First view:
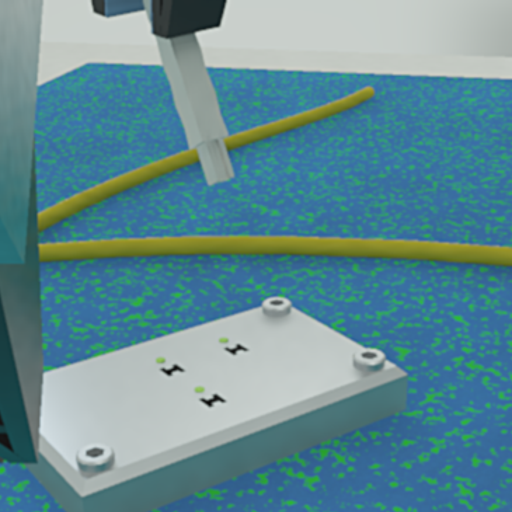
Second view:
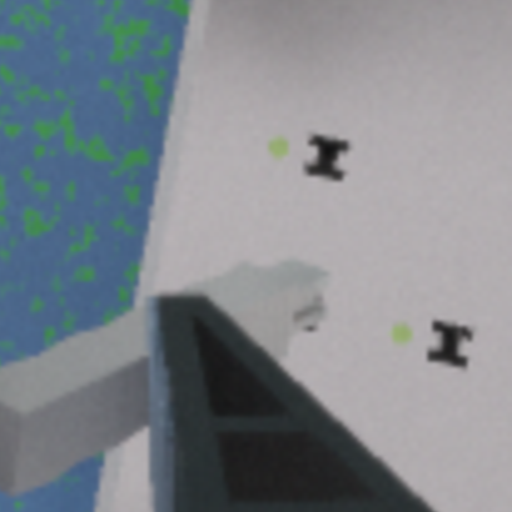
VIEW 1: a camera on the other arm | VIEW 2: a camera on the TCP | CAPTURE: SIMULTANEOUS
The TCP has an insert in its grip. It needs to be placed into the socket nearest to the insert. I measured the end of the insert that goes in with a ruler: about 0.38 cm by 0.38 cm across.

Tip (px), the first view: (221, 181)
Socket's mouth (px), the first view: (236, 349)
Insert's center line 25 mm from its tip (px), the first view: (179, 48)
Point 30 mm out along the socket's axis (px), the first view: (230, 207)
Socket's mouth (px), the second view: (327, 157)
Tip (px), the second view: (309, 287)
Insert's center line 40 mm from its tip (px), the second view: (27, 422)
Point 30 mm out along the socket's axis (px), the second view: (327, 260)
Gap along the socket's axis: 34.9 mm
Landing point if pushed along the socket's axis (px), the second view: (311, 163)
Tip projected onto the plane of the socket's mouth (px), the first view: (228, 348)

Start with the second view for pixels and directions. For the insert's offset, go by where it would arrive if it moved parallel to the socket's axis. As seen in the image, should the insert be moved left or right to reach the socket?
Right

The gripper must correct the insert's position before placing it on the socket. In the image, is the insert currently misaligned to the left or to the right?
To the left

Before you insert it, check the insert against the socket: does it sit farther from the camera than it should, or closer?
Farther

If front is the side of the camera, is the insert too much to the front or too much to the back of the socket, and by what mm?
Too much to the back, 0.7 mm.

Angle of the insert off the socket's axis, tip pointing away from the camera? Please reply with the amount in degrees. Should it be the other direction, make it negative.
3.7

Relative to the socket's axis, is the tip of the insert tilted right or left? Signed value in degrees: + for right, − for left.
27.7

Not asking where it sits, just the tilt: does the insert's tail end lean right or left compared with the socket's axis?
Left

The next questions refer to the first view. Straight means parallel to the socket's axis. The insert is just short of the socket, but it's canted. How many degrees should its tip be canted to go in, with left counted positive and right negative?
+15.7°

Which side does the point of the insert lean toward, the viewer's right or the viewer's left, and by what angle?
The viewer's right, 15.7°
